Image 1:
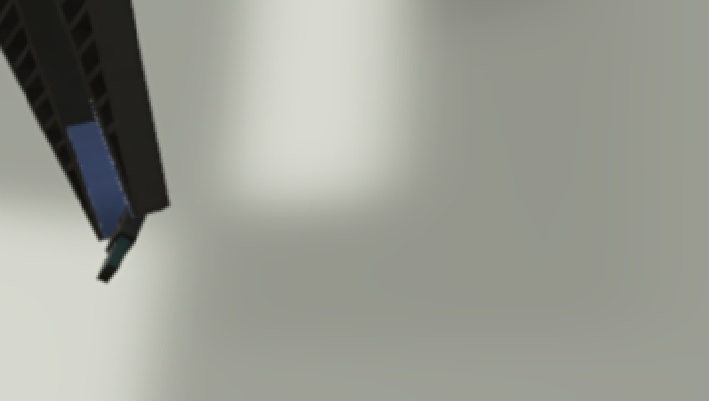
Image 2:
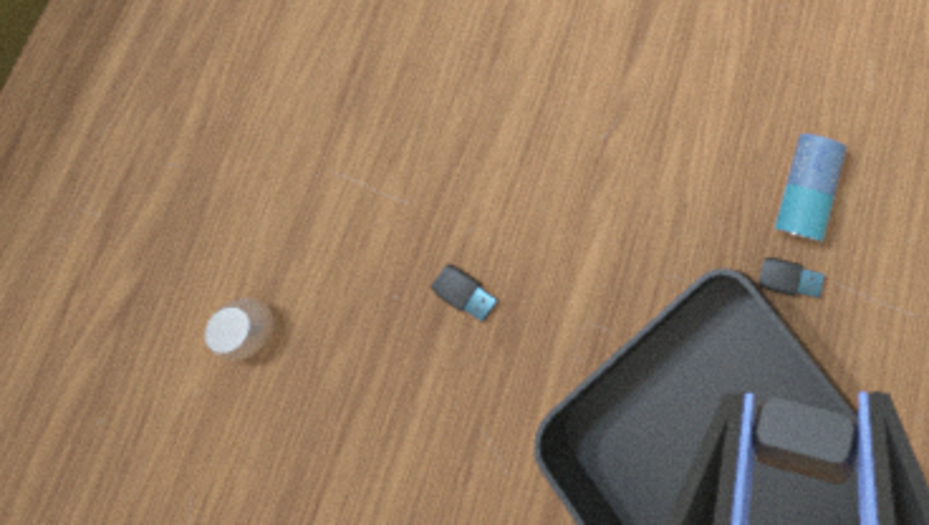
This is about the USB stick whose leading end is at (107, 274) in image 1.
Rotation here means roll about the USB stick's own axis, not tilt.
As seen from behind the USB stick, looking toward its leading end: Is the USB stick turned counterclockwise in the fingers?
No
